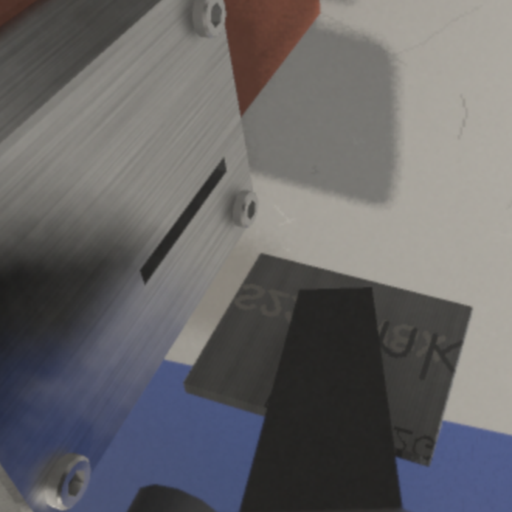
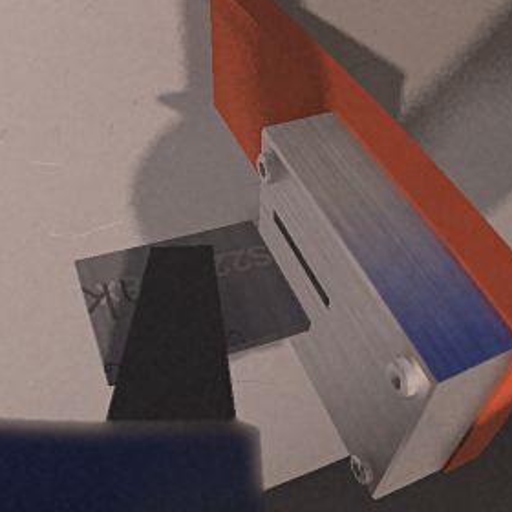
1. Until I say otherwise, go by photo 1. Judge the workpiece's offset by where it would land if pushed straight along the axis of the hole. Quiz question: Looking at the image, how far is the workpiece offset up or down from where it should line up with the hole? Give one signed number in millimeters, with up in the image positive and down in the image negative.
-13 mm
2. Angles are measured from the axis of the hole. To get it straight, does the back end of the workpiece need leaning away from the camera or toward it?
Toward the camera
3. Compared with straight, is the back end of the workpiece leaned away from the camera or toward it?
Away from the camera
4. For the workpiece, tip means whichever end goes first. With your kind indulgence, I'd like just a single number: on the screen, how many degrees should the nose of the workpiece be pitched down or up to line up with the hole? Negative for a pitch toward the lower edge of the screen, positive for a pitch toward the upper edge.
-2°
